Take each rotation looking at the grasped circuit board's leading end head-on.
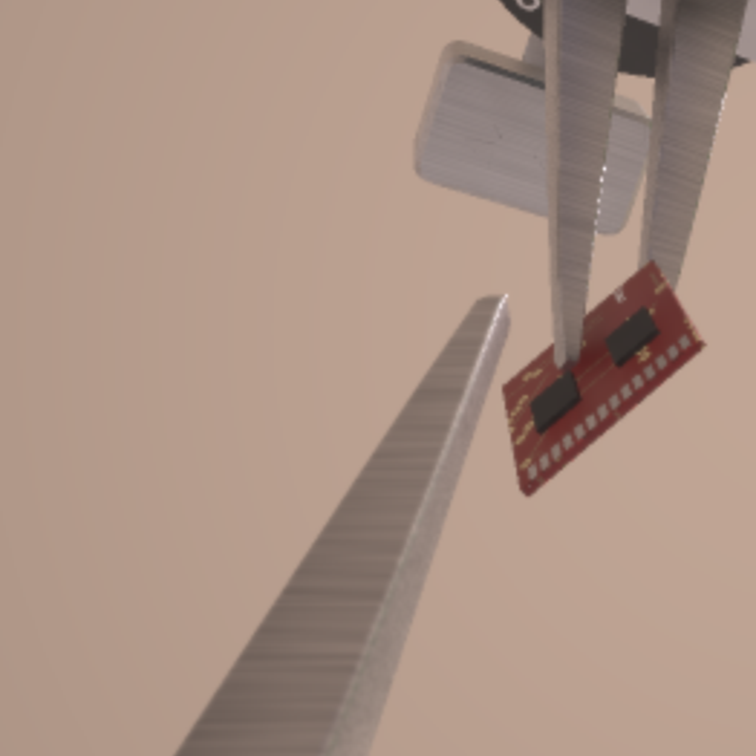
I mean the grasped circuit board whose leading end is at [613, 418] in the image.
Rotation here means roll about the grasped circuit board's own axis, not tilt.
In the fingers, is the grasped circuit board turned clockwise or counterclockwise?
Clockwise
